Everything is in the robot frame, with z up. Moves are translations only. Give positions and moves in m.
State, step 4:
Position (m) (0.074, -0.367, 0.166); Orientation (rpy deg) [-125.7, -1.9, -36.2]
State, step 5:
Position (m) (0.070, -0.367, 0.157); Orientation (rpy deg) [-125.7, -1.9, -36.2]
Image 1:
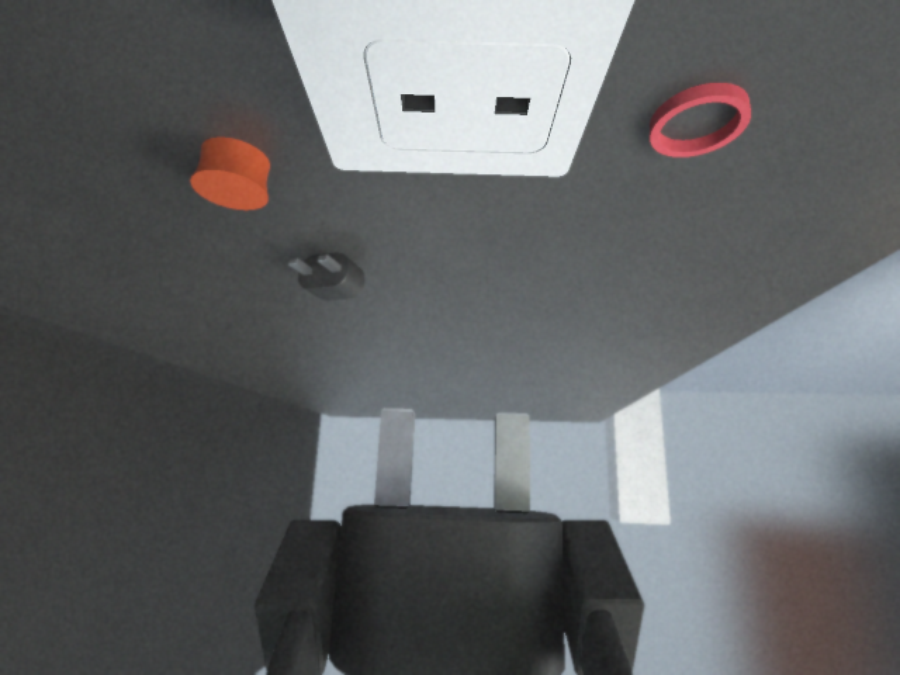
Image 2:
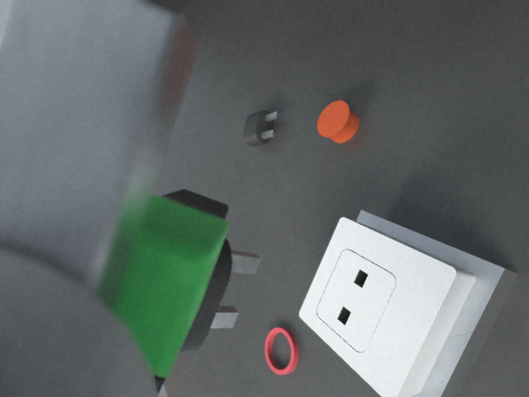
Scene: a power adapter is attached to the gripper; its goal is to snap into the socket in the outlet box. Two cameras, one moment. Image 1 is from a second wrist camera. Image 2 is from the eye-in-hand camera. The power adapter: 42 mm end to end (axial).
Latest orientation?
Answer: [-125.7, -1.9, -36.2]
